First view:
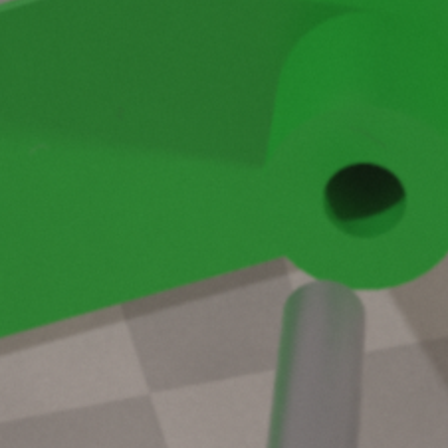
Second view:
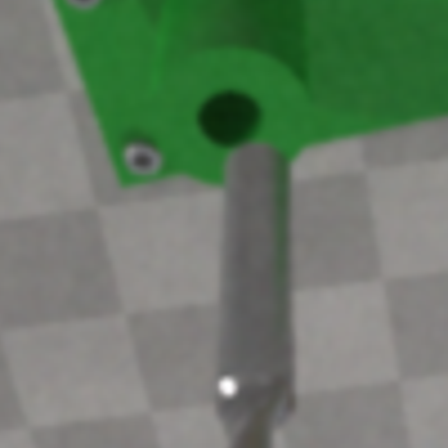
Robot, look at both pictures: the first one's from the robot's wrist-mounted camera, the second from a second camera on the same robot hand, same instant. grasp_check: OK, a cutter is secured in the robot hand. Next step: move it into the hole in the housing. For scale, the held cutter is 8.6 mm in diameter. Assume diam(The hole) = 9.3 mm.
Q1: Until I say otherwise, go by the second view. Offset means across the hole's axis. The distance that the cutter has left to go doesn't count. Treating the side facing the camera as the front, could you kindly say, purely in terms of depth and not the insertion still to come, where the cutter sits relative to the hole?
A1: In front of it
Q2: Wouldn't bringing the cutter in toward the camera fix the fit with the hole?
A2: No
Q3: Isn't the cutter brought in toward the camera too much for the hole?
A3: Yes
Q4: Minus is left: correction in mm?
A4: -4 mm
